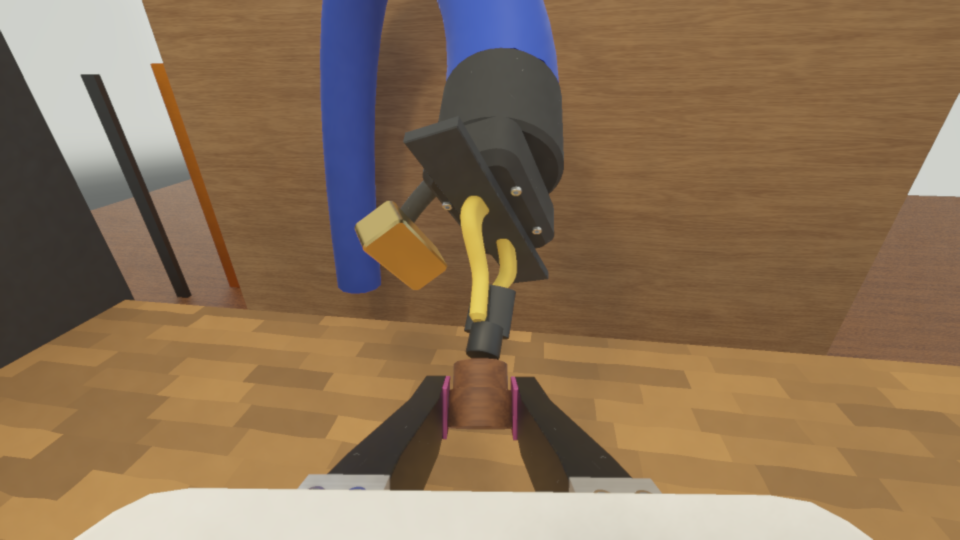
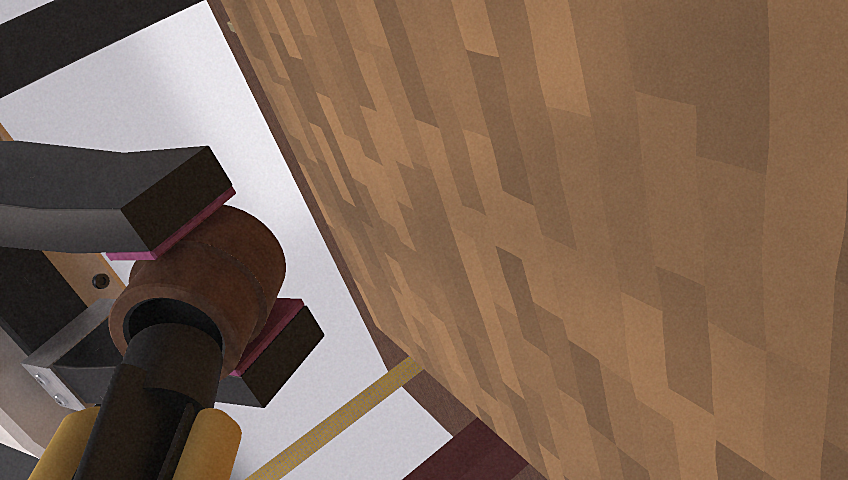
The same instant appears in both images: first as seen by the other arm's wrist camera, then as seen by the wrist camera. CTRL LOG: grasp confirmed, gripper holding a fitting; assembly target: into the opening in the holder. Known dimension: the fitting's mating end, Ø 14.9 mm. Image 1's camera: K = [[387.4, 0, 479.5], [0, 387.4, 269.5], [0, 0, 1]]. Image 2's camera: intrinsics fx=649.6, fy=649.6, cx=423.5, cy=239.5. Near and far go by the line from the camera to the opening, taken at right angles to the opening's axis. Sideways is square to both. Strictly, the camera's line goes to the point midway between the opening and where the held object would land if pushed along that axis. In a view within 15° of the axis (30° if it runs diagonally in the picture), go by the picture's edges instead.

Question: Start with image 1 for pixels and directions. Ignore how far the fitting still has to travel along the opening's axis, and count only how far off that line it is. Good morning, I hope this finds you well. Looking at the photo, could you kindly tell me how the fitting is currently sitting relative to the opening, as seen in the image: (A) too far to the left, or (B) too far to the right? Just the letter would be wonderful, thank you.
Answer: B
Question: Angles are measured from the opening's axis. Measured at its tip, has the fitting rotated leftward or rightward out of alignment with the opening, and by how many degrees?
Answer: Leftward, 10°
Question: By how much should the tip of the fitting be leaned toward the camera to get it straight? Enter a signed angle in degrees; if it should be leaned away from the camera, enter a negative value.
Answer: -6°
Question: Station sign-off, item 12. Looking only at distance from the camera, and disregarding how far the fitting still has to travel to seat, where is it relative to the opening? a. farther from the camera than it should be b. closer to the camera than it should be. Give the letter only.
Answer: a
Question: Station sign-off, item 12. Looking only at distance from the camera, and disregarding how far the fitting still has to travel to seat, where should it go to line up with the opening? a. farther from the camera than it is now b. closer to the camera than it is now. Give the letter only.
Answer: b
